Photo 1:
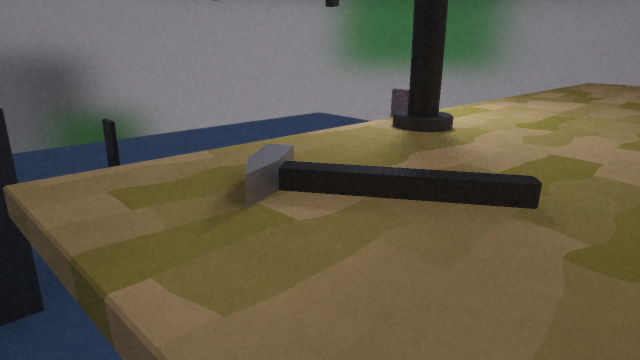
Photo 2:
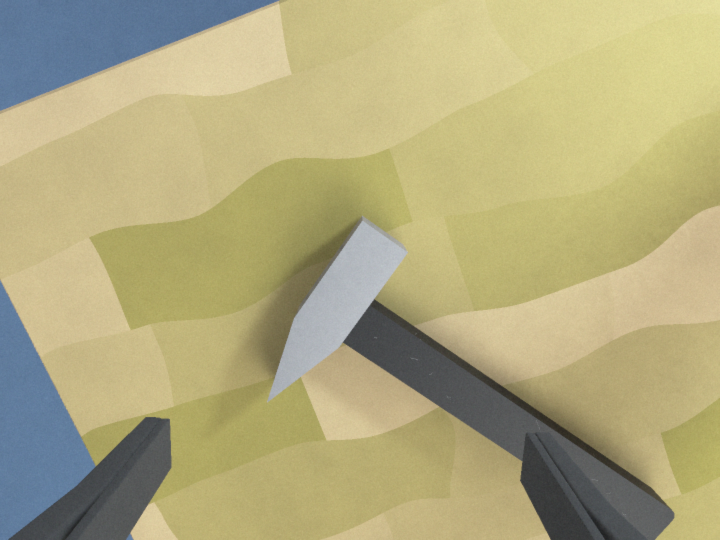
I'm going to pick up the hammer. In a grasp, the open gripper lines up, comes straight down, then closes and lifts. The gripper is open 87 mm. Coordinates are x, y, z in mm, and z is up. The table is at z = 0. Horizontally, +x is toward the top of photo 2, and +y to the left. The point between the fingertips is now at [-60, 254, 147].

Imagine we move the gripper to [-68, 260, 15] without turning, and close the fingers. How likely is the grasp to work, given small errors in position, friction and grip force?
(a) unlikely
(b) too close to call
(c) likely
c

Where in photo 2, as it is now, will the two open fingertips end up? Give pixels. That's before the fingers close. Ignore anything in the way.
[256, 318] and [427, 325]
